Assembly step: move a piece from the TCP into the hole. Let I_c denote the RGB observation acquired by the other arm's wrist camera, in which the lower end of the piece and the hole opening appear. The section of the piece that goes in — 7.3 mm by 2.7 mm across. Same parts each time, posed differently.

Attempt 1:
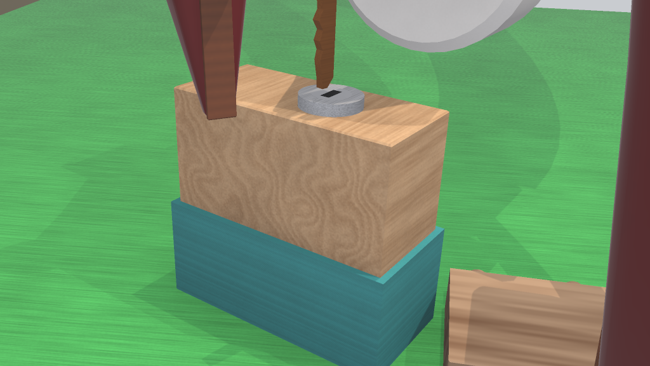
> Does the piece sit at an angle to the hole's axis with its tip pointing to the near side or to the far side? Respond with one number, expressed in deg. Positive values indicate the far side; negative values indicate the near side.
0
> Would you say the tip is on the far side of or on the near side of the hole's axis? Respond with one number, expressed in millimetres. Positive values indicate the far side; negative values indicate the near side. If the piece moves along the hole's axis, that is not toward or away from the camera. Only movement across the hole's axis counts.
-3.0
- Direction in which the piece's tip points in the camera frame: [-0.04, 0.90, 0.42]

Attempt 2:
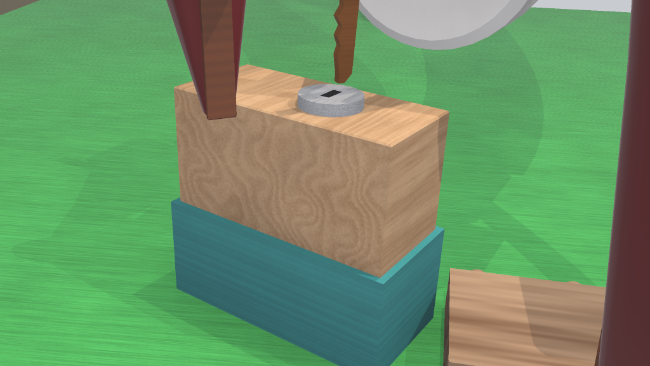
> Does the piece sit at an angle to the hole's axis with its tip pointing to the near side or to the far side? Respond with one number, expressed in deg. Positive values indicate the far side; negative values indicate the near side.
+1
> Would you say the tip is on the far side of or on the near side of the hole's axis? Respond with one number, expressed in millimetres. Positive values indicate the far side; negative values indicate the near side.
+3.8
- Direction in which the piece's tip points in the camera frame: [-0.08, 0.89, 0.44]

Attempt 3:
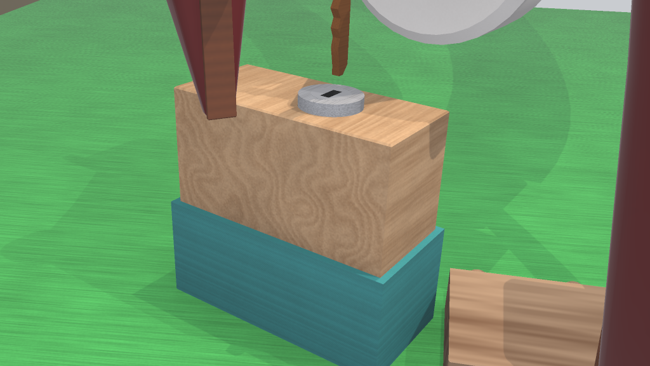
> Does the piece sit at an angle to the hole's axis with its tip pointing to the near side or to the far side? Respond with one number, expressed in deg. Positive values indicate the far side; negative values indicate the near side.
0
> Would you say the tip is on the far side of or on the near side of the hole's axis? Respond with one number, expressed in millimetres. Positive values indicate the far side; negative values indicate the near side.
+3.0
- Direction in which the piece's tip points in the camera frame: [-0.04, 0.90, 0.42]

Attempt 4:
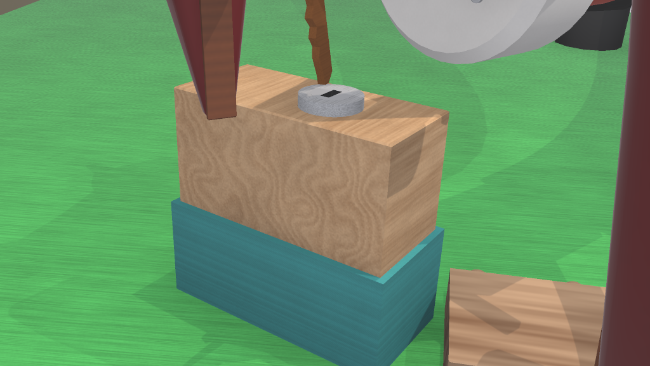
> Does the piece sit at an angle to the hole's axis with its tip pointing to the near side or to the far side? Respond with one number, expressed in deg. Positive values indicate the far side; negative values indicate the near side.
+3
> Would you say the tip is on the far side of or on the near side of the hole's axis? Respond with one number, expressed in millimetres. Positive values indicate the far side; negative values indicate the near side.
-4.5
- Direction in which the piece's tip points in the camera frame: [0.11, 0.88, 0.47]

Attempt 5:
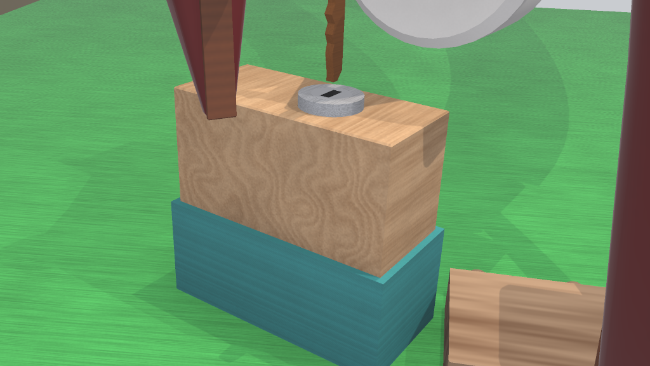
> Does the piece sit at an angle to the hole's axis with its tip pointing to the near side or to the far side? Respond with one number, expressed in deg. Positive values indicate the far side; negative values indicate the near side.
0
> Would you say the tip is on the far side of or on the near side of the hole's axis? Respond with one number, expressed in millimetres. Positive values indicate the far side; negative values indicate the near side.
0.0
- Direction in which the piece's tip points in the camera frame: [-0.04, 0.90, 0.42]

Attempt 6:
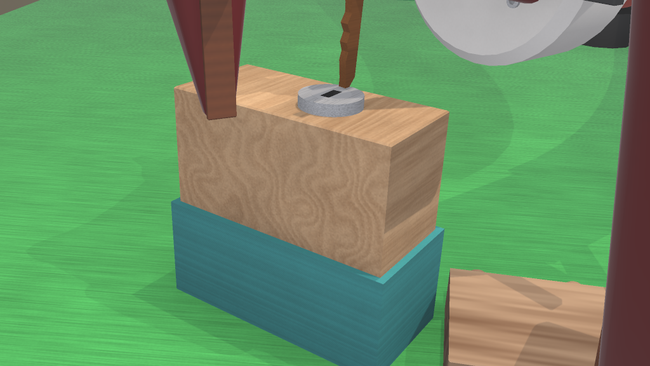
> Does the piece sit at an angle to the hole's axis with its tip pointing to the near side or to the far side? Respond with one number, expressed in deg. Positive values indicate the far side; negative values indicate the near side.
+2
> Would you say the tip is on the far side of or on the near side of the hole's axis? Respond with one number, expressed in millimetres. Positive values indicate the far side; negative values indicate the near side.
+6.4
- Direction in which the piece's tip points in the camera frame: [-0.09, 0.89, 0.45]
